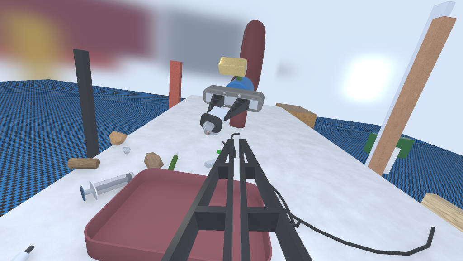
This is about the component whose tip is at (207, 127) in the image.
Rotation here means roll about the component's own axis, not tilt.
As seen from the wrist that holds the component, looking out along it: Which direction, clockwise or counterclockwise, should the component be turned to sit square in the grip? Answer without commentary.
Clockwise
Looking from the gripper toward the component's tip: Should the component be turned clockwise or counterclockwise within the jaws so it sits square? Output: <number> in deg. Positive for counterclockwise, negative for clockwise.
-11.2
